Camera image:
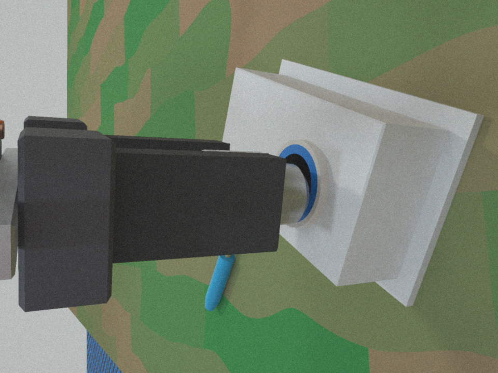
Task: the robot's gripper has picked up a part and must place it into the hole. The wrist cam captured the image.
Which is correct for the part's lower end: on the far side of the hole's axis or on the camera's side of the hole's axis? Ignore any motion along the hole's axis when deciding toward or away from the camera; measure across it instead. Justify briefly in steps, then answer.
Tip at (297, 194), hole at (293, 183)
Gap along the axis ≈ 2.2 mm
Pushed straight in, it lands at (303, 194)
Its miss has a component of 10.5 px towards the camera
Scale that way ≈ 1.84 px/mm
Offset = 10.5 / 1.84 = 5.7 mm
=> Camera's side
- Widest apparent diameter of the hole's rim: 60 px
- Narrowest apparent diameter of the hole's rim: 35 px
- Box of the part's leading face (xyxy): [286, 172, 309, 215]
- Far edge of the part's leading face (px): (286, 193)
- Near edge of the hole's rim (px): (311, 183)
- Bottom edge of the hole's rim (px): (292, 213)
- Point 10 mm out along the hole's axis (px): (266, 182)
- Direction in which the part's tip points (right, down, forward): [0.90, 0.00, 0.44]
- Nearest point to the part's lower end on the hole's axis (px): (287, 183)
